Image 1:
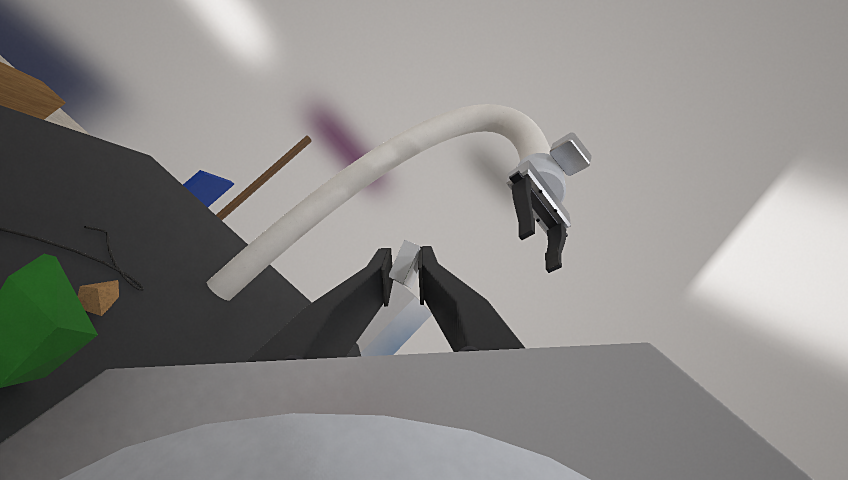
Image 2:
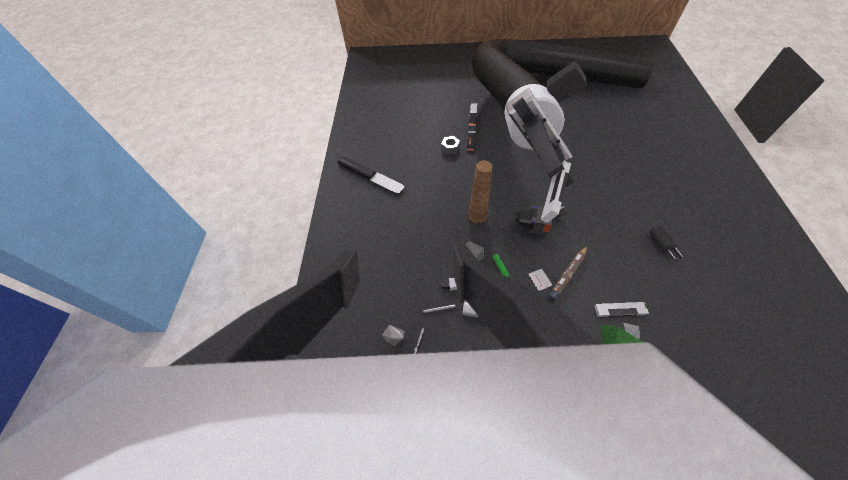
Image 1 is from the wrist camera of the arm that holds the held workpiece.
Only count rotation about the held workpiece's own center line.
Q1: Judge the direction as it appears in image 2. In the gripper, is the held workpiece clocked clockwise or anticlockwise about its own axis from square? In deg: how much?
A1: 26° anticlockwise
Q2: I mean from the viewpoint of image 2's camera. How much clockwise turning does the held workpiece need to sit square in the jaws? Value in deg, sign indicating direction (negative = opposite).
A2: 26
